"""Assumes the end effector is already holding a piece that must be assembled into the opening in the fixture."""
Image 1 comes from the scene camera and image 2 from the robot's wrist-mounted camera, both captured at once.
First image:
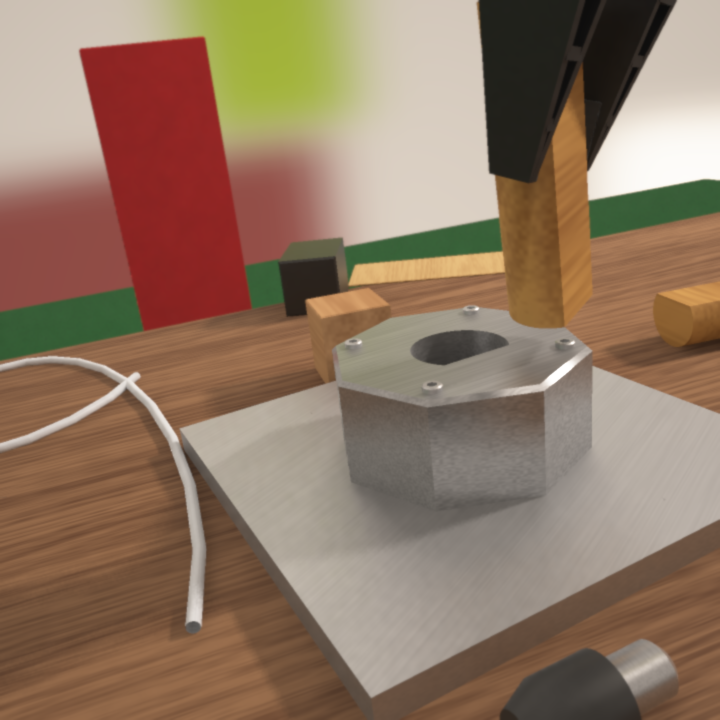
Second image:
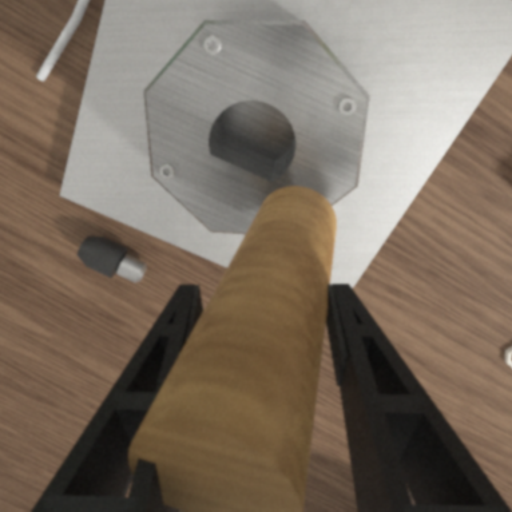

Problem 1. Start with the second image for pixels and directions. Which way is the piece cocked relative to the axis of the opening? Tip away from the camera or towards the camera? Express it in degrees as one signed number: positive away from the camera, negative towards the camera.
-2
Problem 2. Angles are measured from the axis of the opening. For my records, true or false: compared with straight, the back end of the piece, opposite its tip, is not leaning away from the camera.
False
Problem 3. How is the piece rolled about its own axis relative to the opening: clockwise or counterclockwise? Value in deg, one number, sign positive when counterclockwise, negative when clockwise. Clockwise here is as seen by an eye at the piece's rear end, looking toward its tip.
25
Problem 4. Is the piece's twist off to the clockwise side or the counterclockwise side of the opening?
counterclockwise
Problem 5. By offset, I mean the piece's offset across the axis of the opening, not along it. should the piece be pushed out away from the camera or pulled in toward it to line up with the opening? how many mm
pulled in toward the camera, 22.0 mm
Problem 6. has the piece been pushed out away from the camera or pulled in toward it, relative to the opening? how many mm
pushed out away from the camera, 22.0 mm
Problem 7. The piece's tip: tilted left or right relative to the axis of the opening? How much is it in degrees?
8 deg right
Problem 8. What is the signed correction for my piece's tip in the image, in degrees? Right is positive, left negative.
-8°
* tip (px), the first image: (554, 307)
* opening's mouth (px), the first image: (459, 346)
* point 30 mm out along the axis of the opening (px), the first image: (452, 251)
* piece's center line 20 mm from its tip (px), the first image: (549, 245)
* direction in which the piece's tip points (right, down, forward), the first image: [0.20, 0.86, 0.46]
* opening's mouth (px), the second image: (251, 145)
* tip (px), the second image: (296, 222)
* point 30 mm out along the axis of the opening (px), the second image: (240, 174)
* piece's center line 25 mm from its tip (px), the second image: (284, 261)
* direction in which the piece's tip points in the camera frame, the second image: [0.28, -0.39, 0.88]
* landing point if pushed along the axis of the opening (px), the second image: (296, 209)
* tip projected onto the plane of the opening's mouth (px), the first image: (554, 339)
